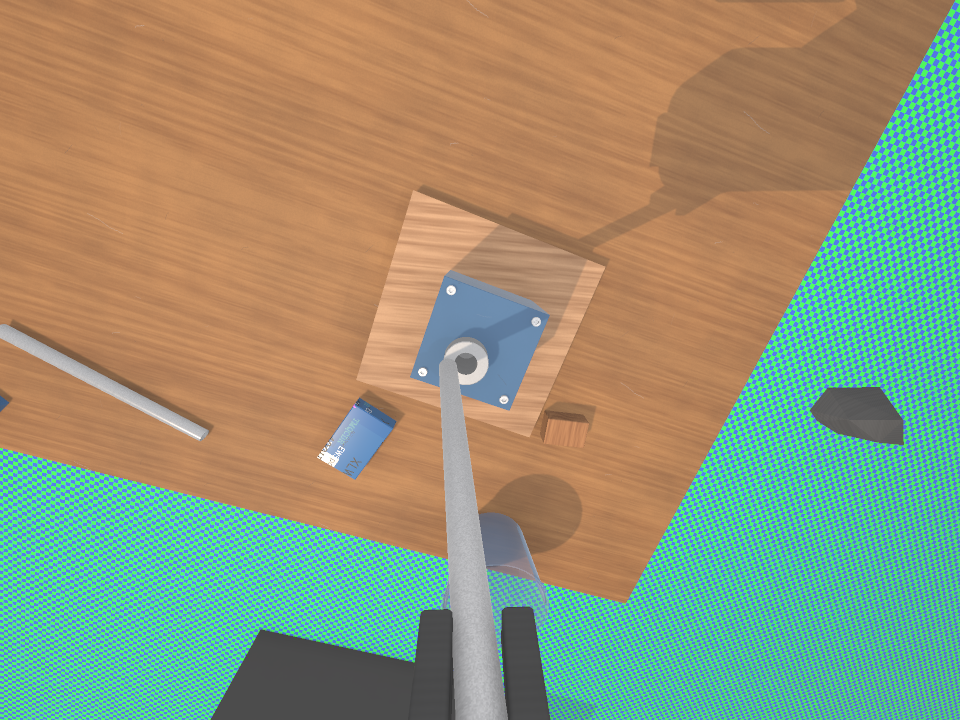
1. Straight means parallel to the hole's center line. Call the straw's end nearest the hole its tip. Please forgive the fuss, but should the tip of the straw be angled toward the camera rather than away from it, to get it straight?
No
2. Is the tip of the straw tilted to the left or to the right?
The tip is tilted to the left.
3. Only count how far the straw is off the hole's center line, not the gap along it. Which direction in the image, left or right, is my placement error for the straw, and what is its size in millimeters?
Left, 9 mm
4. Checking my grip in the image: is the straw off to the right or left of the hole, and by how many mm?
Left, 9 mm
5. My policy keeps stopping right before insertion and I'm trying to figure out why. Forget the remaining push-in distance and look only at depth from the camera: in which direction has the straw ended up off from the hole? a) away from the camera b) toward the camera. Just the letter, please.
a
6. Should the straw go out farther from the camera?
No
